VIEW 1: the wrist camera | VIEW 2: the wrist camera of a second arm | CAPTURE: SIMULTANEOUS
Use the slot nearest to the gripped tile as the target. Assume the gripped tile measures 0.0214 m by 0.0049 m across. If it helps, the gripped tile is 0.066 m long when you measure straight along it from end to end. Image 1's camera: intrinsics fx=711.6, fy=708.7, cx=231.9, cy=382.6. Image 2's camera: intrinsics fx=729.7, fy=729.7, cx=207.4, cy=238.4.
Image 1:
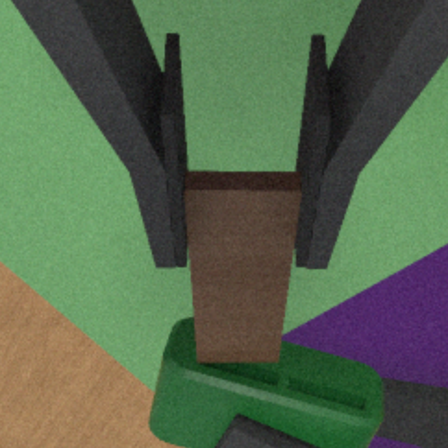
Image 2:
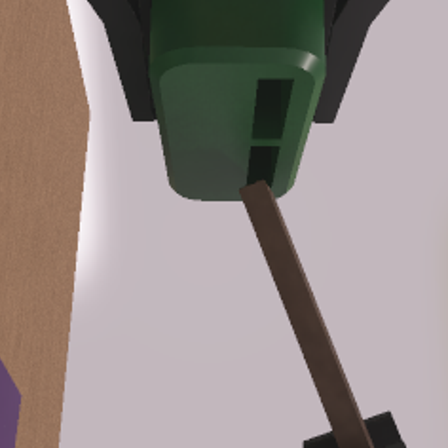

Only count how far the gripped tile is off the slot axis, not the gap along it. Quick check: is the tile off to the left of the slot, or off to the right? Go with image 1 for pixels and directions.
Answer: It's off to the left.
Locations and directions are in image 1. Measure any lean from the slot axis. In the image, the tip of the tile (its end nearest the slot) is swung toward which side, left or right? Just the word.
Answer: right
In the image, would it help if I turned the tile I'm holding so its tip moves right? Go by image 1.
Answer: No
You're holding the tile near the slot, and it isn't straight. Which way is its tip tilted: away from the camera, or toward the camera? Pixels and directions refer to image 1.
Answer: away
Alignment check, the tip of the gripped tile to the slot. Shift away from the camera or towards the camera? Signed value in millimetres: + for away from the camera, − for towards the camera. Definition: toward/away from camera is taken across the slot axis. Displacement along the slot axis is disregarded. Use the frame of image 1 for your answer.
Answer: -1
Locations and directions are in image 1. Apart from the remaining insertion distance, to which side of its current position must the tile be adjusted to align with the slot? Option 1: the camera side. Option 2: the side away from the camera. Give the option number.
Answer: 1
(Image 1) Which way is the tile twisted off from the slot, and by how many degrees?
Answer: Counterclockwise, 11°
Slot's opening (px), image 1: (239, 369)
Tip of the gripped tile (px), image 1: (237, 354)
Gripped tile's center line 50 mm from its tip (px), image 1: (241, 236)
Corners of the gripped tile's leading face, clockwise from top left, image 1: (197, 346), (277, 346), (278, 362), (197, 362)
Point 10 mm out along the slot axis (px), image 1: (248, 341)
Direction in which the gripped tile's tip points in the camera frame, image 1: [-0.01, 0.44, 0.90]
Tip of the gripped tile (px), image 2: (256, 191)
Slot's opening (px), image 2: (261, 168)
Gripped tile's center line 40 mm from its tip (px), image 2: (334, 388)
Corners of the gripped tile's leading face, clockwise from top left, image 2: (238, 189), (263, 178), (273, 193), (251, 202)
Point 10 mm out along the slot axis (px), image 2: (262, 218)
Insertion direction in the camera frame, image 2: [0.01, -0.96, 0.28]
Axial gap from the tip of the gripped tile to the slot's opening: 4 mm
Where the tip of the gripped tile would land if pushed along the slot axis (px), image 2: (256, 171)
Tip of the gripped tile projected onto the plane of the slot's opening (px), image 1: (234, 365)
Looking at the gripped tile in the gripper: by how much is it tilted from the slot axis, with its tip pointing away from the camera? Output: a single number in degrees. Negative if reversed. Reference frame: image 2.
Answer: -11
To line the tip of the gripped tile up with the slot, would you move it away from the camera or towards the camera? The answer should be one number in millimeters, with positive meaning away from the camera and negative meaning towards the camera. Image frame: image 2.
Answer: -2
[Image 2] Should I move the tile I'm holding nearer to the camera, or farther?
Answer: I should move it nearer.
